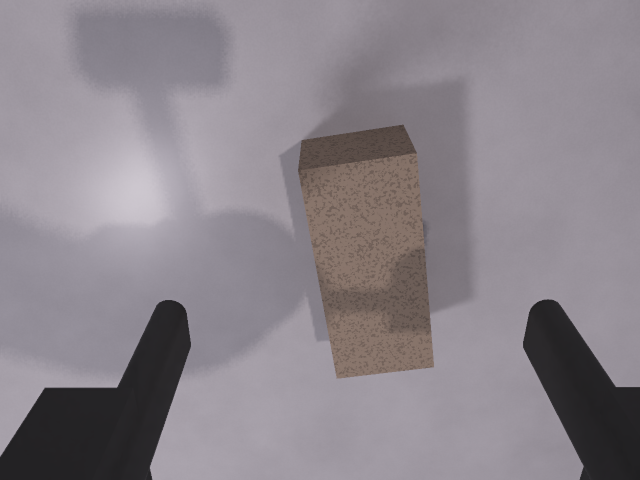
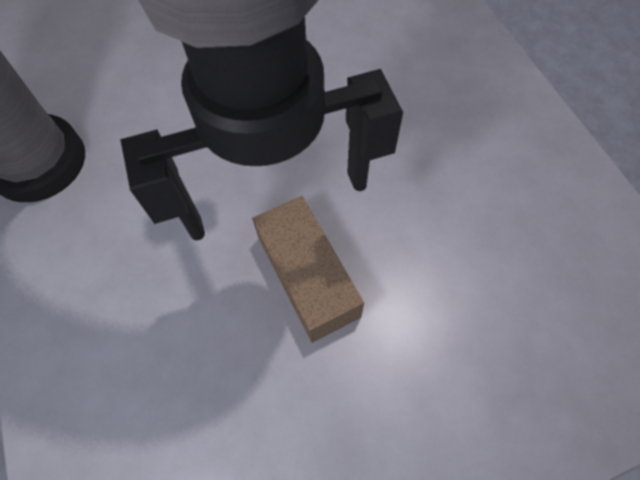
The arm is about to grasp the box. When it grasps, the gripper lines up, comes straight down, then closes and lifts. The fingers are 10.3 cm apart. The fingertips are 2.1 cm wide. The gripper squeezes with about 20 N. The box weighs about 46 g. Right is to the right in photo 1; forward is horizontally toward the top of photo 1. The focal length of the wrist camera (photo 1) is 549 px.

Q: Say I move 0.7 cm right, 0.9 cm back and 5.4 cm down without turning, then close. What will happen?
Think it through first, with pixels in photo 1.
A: Open fingertips: (238, 266) and (496, 266)
Their height above the table: 4.7 cm
Way in: clear.
Between the pads: nothing. They close 0.7 cm short of it.
Answer: The fingers miss it, and close on air.

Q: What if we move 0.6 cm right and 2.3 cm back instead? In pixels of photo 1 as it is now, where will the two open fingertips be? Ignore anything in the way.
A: (215, 384) and (532, 384)

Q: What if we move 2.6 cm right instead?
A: (274, 328) and (612, 328)

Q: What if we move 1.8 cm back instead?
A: (195, 374) and (515, 374)

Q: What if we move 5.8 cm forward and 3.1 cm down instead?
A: (190, 113) and (524, 112)
